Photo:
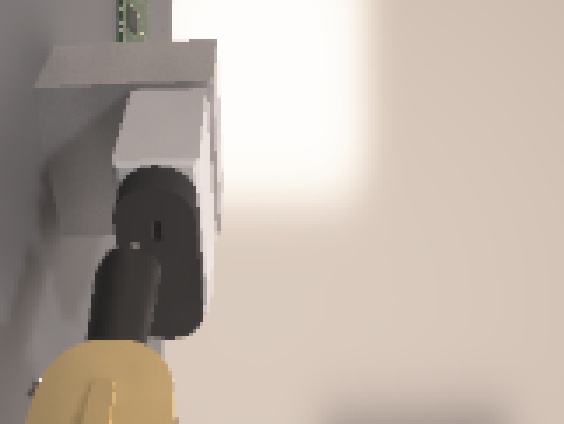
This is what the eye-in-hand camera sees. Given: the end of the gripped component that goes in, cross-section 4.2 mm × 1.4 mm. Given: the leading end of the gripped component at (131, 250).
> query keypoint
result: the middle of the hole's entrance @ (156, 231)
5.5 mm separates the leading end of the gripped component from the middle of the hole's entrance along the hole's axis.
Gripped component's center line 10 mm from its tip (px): (124, 291)
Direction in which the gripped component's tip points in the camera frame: [-0.01, -0.72, 0.70]
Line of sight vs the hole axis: 38 degrees
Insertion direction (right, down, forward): [-0.01, -0.68, 0.73]
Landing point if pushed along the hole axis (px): (134, 231)

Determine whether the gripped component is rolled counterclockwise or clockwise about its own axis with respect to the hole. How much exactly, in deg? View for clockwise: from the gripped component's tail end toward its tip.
Can't tell exactly from this view: probably between 68 degrees clockwise and 23 degrees clockwise. I'd look again from closer, or from another side.

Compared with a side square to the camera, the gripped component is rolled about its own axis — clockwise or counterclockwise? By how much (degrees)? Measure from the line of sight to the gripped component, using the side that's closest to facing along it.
Hard to tell from this view: probably between 44 degrees clockwise and 1 degree counterclockwise. I'd look again from closer, or from another side.

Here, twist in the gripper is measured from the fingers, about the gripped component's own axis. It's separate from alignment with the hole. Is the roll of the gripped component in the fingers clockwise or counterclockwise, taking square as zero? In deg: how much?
Hard to tell from this view: somewhere between 53 degrees clockwise and 8 degrees clockwise. I'd look again from closer, or from another side.
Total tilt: 3 degrees
